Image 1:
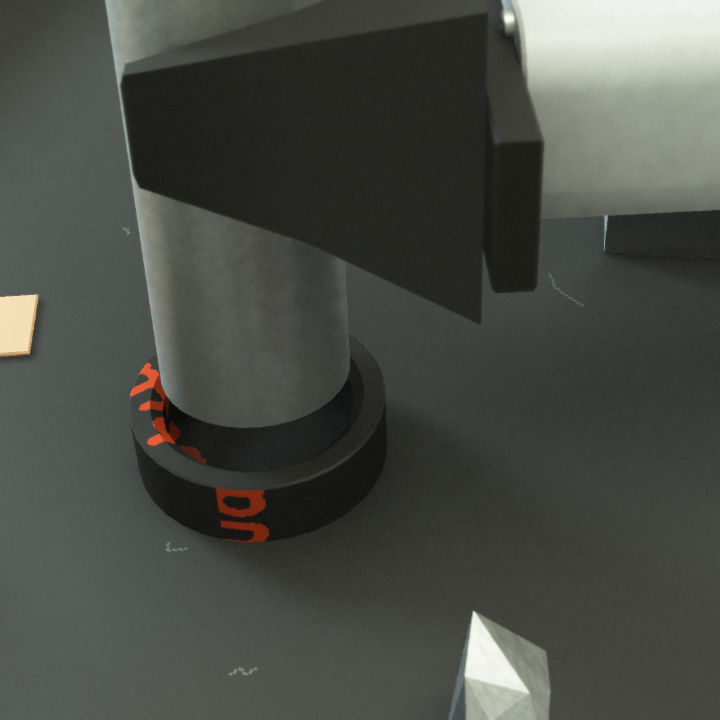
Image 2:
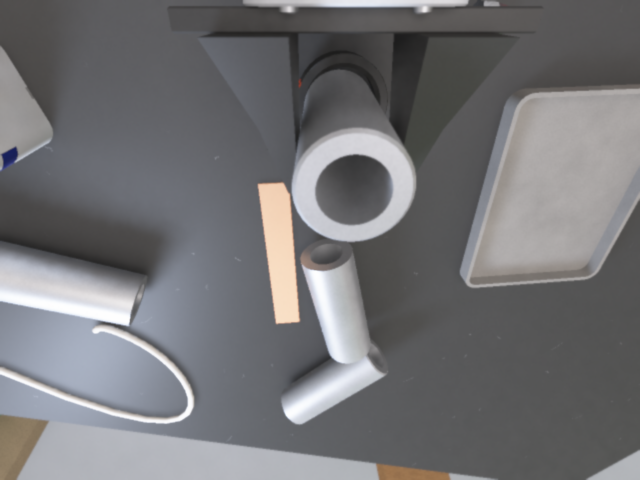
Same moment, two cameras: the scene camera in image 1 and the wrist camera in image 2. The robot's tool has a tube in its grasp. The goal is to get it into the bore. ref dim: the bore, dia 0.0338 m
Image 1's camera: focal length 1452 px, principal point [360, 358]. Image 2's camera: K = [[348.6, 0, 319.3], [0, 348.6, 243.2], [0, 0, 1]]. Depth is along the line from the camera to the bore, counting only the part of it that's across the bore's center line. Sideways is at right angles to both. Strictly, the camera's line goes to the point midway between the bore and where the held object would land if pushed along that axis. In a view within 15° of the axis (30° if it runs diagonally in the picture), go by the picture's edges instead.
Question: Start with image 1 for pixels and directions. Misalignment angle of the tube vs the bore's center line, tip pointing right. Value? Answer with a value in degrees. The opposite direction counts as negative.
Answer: -1
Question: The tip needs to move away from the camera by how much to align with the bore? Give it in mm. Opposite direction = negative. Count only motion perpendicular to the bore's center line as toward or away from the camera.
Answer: -2.6
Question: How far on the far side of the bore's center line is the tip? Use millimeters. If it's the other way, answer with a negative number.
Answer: 2.6
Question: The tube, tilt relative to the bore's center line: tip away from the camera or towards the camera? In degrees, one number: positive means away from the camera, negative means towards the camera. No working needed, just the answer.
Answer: -5
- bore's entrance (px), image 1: [257, 394]
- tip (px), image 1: [255, 367]
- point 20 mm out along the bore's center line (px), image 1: [247, 307]
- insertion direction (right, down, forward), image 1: [0.03, 0.74, 0.67]
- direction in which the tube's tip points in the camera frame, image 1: [0.03, 0.80, 0.60]
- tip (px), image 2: [338, 107]
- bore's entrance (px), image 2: [342, 105]
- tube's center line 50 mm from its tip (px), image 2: [344, 141]
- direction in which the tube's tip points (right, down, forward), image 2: [0.00, -0.57, 0.82]
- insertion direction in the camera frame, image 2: [-0.09, -0.57, 0.82]
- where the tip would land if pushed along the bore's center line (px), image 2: [337, 105]
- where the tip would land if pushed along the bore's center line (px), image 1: [257, 384]
